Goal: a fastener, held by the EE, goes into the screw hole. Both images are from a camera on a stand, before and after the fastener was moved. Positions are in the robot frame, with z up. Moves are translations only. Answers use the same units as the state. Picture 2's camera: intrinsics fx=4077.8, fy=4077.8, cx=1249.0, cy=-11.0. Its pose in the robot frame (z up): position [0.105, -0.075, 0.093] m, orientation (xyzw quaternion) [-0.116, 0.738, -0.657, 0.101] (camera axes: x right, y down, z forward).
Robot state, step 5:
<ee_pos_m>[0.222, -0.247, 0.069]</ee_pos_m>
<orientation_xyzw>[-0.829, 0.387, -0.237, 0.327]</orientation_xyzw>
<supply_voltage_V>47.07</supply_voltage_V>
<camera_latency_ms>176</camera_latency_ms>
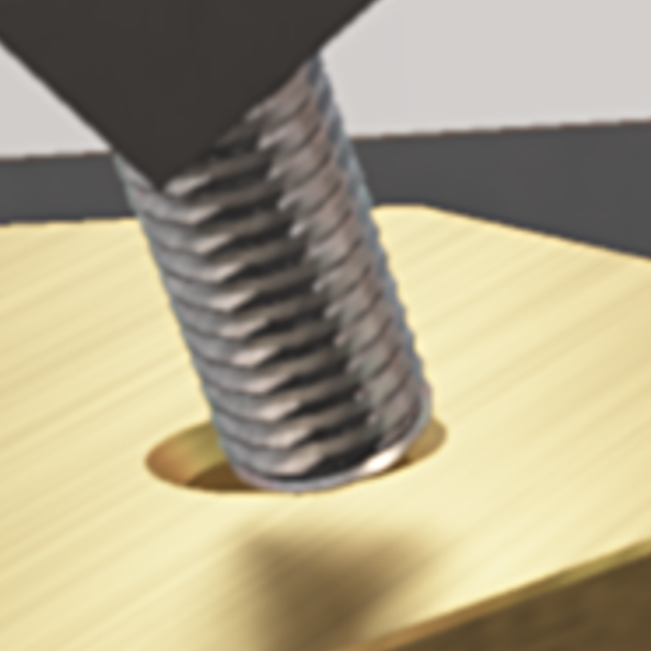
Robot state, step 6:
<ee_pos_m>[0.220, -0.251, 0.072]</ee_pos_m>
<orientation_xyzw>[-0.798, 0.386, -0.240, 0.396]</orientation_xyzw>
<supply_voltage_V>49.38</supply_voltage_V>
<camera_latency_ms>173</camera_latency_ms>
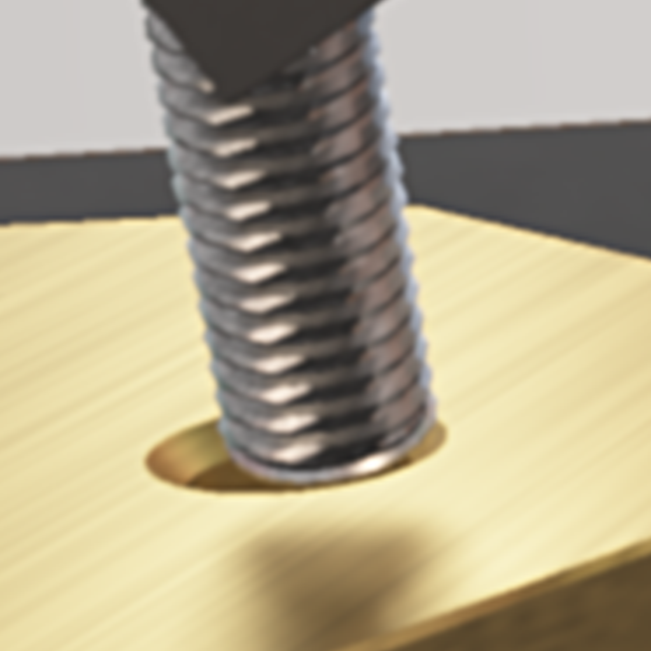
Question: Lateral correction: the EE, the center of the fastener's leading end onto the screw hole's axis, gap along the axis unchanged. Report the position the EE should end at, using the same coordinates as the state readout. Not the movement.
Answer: [0.227, -0.258, 0.073]

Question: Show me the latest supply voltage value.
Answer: 49.38 V
